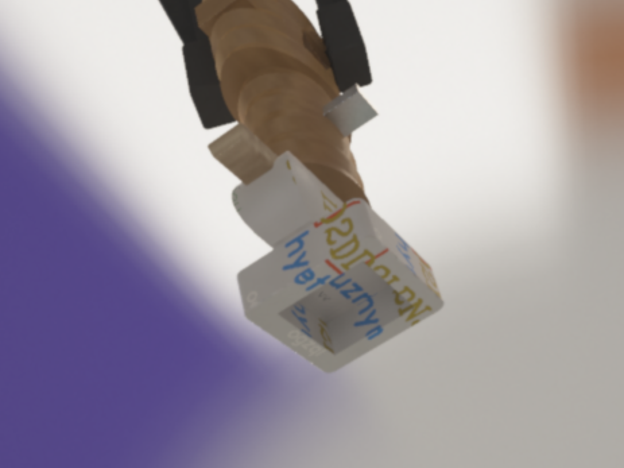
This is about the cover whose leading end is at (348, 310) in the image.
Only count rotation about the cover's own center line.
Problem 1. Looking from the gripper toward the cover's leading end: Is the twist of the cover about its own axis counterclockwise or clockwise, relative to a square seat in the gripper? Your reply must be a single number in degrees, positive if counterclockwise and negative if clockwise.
-23
